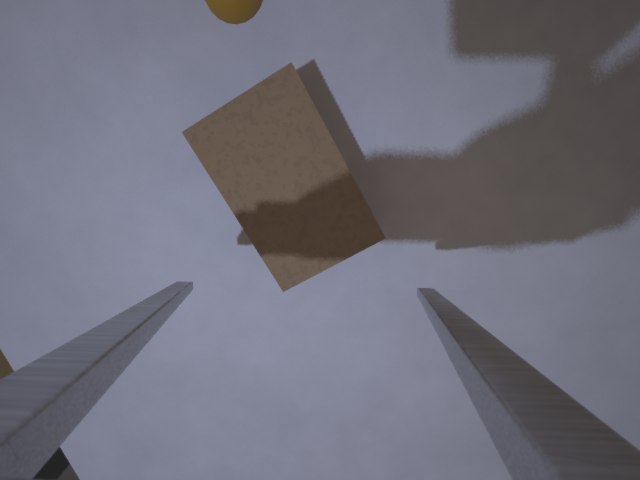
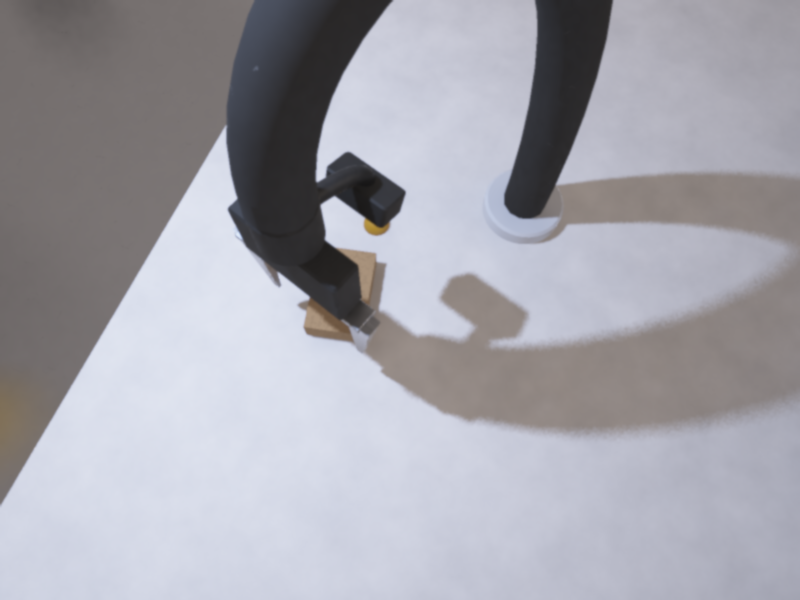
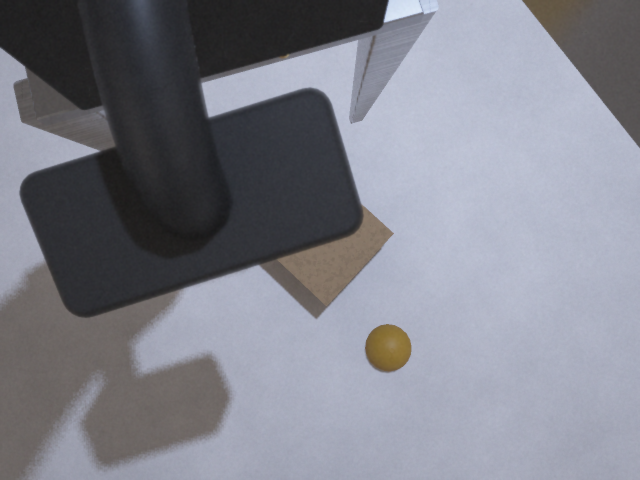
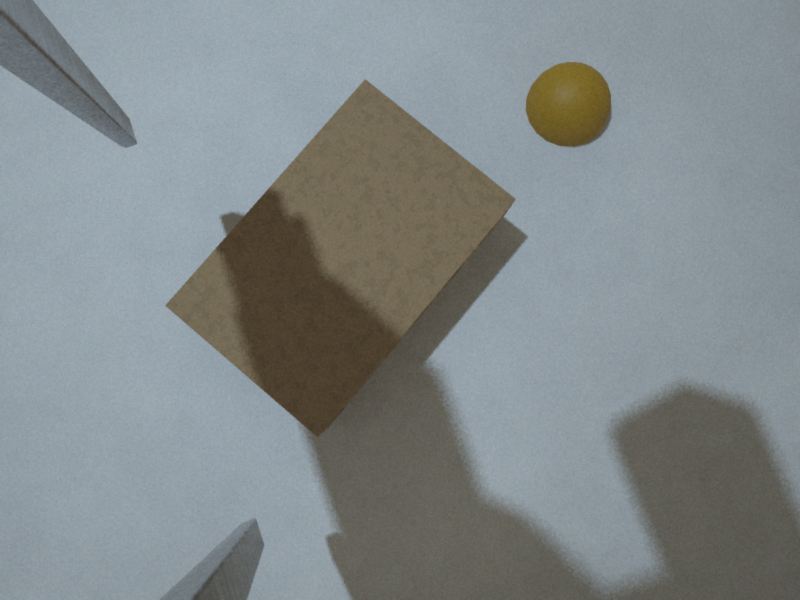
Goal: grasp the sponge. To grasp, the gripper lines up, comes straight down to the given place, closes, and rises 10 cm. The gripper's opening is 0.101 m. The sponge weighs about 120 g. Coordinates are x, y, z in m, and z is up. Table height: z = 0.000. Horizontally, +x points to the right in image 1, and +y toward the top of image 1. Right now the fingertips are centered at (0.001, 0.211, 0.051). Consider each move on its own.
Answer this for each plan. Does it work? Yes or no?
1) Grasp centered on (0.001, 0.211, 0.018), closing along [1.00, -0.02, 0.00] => No
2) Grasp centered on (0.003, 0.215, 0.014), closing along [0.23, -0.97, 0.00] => No
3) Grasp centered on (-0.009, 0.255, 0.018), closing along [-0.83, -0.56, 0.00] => Yes
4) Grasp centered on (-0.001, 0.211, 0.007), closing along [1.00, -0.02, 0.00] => No
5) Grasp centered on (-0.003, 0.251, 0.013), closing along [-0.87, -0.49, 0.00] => Yes
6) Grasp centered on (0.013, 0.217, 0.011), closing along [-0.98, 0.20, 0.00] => No
